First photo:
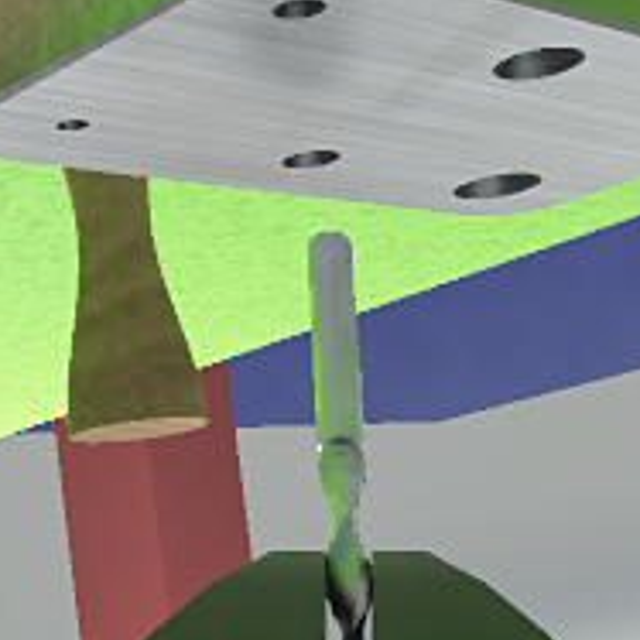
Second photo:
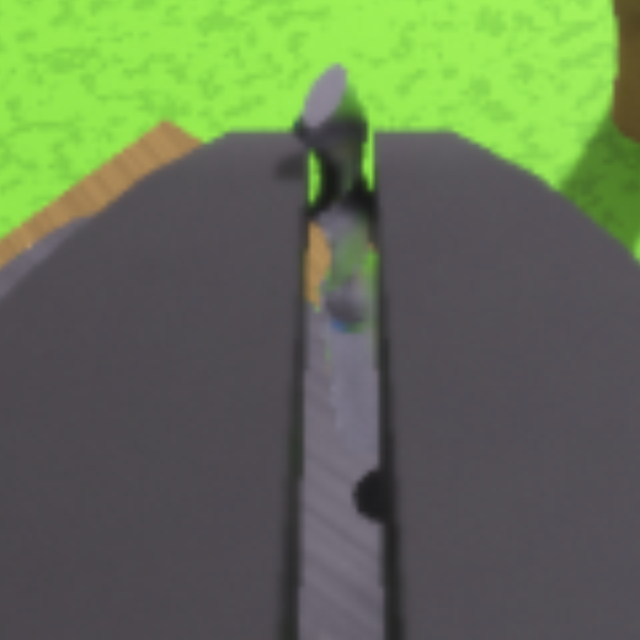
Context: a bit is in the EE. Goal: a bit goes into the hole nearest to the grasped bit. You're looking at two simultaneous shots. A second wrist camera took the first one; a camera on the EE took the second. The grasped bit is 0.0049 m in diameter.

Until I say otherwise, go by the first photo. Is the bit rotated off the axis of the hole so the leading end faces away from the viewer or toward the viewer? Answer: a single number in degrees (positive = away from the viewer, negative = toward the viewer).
19
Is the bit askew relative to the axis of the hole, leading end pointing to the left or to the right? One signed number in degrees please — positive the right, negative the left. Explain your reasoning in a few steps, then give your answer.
Leading end at (328, 240)
30 mm back along its center line: (344, 492)
If it were straight, that would be at (365, 513)
The difference has a component of 18.3 px to the left
At about 9.58 px/mm, that's 18.3 / 9.58 = 1.9 mm
Its rear end leans asin(1.9 / 30) = 4° that way, so its leading end points to the right
Answer: 4
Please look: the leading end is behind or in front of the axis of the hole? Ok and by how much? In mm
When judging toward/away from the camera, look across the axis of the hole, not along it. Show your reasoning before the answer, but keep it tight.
The first photo: leading end at (328, 240), hole at (311, 159)
The second photo: leading end at (368, 429), hole at (390, 493)
Let g be the gap along the axis, d the offset away from the first photo's camera, and s the offset to the right in the first photo
s ≈ 0.7 mm
In the first photo it looks 8.8 mm out along the axis: 0.96 g + 0.27 d = 8.8
In the second photo it looks 5.5 mm out along the axis: 0.64 g + 0.76 d + 0.09 s = 5.5
Solving: g = 9.4 mm, d = -0.7 mm
Answer: in front, 0.7 mm
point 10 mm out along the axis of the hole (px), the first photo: (323, 248)
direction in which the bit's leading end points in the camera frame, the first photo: [-0.06, -0.91, 0.41]
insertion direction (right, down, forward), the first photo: [-0.13, -0.99, 0.09]
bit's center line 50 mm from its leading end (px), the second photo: (331, 142)
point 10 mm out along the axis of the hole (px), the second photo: (375, 415)
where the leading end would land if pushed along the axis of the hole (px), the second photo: (382, 501)
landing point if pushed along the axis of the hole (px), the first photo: (317, 156)
